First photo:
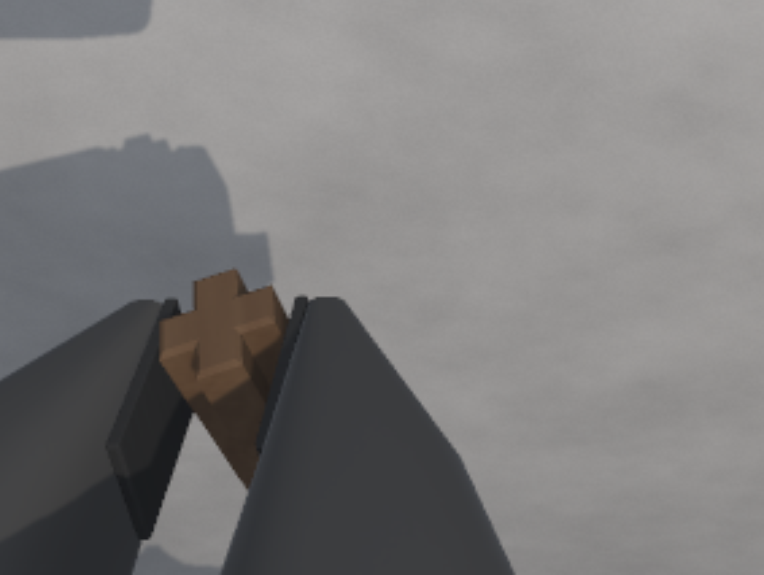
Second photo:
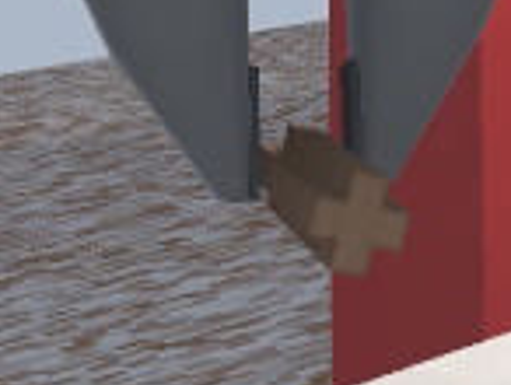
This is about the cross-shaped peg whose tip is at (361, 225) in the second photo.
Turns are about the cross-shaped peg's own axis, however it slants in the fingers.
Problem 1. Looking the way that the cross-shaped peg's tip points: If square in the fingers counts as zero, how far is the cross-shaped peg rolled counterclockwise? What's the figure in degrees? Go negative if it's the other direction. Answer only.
16.4
